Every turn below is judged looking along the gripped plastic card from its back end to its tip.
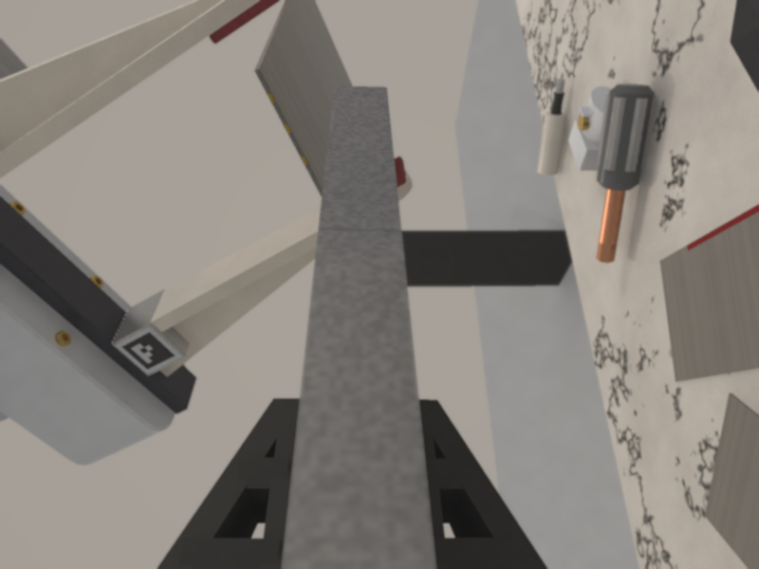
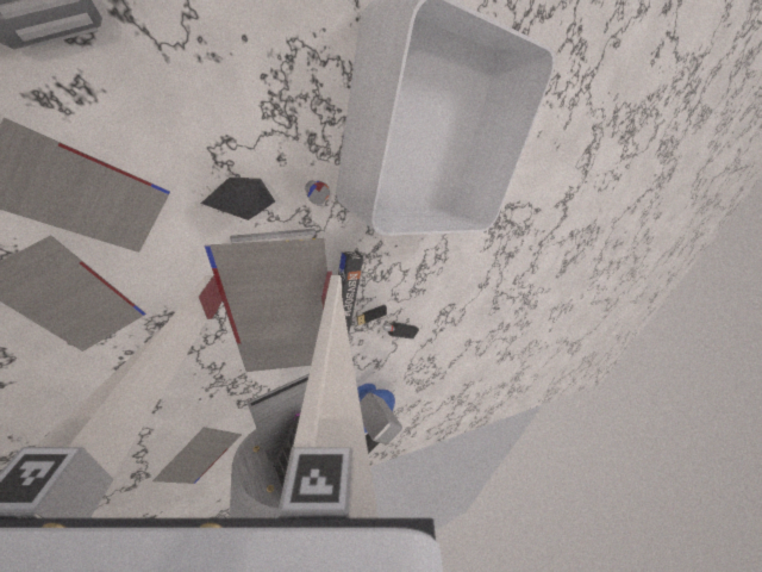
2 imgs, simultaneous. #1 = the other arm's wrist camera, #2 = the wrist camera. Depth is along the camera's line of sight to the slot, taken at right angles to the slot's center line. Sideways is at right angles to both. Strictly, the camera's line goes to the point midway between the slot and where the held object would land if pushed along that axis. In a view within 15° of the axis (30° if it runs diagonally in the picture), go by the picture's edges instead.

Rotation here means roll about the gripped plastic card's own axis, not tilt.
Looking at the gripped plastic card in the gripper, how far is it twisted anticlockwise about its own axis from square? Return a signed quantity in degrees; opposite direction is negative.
8
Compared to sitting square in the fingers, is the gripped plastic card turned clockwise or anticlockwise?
anticlockwise
